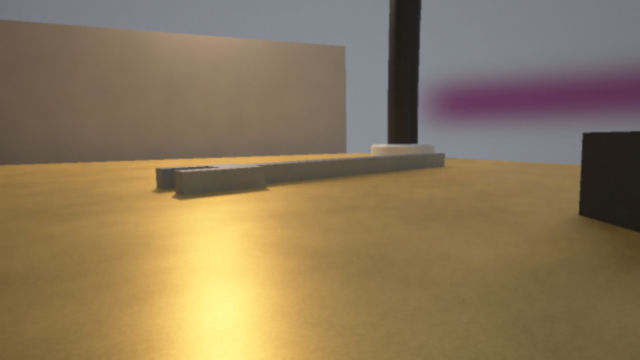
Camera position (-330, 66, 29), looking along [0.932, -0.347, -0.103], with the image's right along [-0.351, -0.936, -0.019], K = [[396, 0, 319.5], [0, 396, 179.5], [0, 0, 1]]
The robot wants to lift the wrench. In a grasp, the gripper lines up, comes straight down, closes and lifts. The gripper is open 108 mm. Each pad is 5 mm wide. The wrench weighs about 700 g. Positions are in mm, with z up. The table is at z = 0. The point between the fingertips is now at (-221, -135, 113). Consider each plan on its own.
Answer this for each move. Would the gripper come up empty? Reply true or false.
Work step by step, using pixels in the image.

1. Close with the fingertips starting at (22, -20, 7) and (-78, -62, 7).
Open fingertips: (274, 164) and (365, 169)
Their height above the table: 7 mm
Way in: clear.
The fingers overlap it by 6 mm from their tips.
Width at the pads: 22 mm
Once gripped, the pads press on it head-on.
Weight: about 700 g
Center of mass: (326, 168), 1 mm horizontally from the middle of where it's gripped
The pads can hold that.
Answer: false

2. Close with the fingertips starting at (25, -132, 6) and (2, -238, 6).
Open fingertips: (380, 161) and (480, 158)
Their height above the table: 6 mm
Way in: clear.
The fingers overlap it by 7 mm from their tips.
They only catch its edge, so the first finger pushes it aside.
Answer: true
